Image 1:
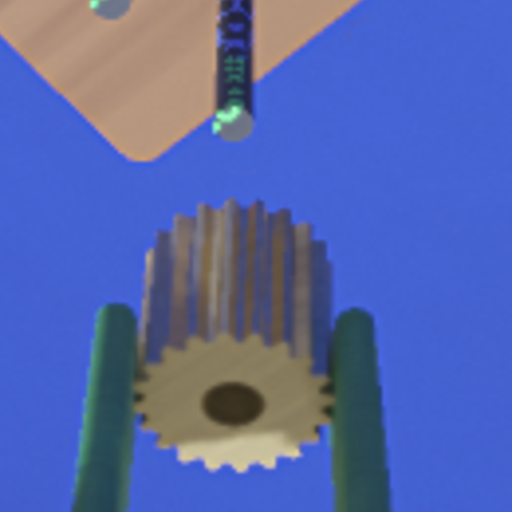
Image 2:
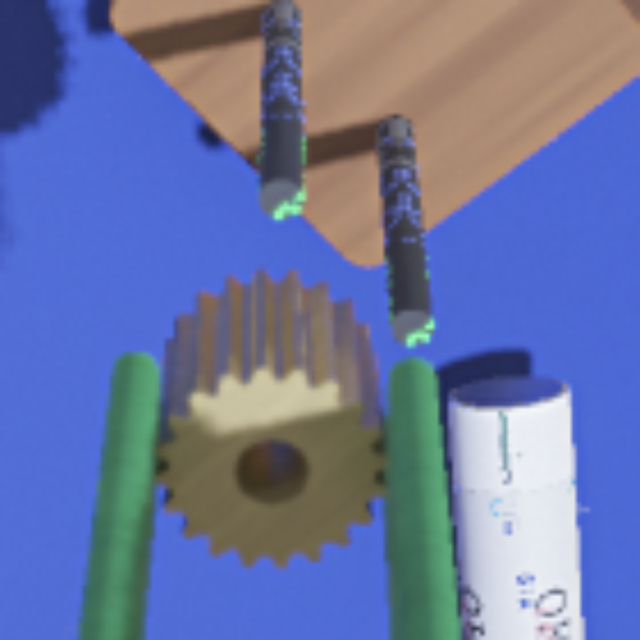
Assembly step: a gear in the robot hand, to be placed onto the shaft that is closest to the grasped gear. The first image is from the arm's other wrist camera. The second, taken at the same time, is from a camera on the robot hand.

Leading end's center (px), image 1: (238, 269)
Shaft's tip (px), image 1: (233, 124)
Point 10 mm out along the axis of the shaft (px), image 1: (232, 164)
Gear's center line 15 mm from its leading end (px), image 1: (234, 363)
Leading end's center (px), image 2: (269, 364)
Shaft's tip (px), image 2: (280, 199)
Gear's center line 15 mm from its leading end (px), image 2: (271, 438)
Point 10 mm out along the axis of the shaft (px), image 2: (280, 247)
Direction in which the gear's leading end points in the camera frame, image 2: [0.01, -0.25, 0.97]
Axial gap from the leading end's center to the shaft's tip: 32.5 mm
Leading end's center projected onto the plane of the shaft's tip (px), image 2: (272, 196)
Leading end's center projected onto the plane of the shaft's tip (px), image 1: (240, 127)
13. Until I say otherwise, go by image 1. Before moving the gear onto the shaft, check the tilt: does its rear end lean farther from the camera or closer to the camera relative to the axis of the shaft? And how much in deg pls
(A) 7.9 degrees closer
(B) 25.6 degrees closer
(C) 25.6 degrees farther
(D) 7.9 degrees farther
D
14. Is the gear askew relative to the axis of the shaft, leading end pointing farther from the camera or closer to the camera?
Closer
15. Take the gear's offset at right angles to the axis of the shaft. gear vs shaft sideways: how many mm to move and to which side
0.9 mm, left
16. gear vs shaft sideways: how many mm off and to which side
0.9 mm, right
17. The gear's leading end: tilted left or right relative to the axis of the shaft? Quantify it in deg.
1.1 degrees right
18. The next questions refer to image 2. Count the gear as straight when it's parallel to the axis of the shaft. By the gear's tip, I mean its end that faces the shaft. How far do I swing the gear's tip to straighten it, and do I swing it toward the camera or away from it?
7.9°, toward the camera
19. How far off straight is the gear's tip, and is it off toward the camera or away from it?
7.9°, away from the camera
